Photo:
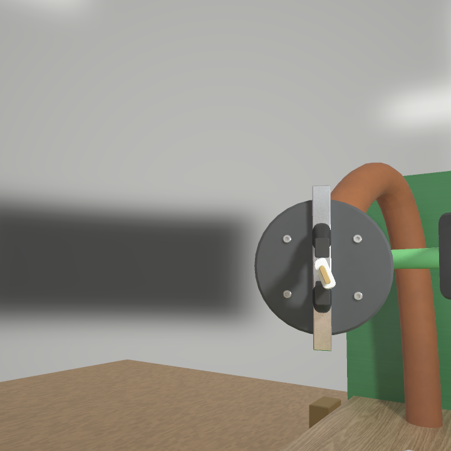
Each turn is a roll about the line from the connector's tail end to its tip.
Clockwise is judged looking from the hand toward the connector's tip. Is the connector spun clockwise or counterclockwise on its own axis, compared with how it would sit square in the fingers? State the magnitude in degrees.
Clockwise, 22 degrees

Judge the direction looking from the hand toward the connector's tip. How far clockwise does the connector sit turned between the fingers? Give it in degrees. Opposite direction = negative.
+22

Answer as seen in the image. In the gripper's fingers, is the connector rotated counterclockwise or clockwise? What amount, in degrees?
Counterclockwise, 22 degrees

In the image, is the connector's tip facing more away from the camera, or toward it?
Toward
